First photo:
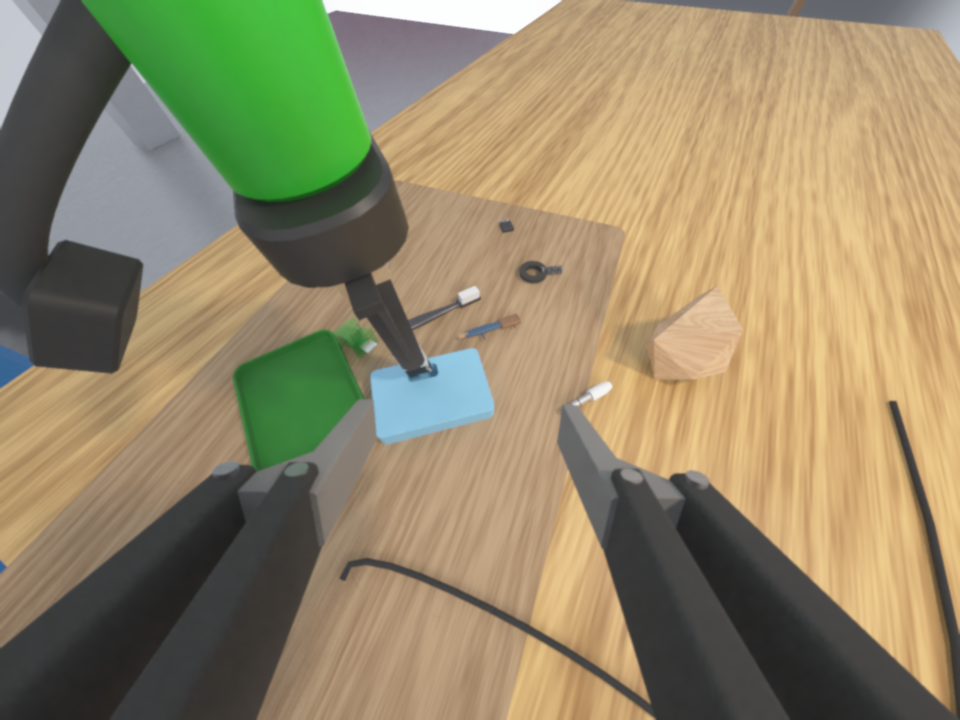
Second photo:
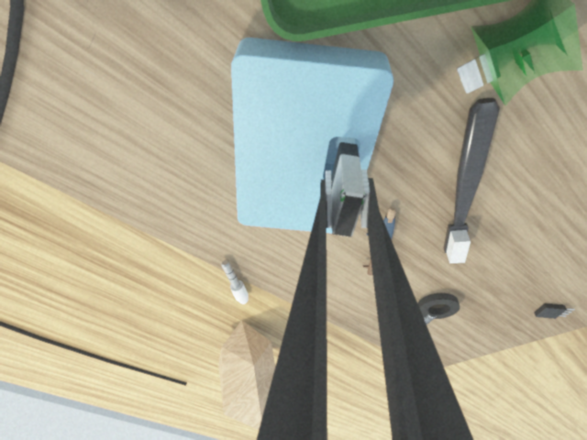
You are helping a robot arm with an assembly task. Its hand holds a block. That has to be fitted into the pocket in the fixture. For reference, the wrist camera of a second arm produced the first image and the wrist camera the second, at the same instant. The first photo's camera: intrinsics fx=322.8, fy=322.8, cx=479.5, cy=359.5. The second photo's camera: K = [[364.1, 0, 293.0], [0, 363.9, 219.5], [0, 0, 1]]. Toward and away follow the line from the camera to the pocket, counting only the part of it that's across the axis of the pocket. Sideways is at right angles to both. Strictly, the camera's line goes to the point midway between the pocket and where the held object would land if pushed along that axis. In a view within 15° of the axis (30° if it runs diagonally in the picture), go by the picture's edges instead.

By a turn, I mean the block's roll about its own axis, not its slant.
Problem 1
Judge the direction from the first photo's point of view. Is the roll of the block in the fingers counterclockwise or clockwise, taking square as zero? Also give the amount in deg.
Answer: 12° clockwise

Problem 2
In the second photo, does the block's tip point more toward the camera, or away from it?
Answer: Away

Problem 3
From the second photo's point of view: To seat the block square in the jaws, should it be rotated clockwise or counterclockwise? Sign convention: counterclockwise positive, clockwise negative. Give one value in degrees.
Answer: 12

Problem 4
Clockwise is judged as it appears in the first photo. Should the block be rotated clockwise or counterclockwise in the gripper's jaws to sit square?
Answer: Counterclockwise
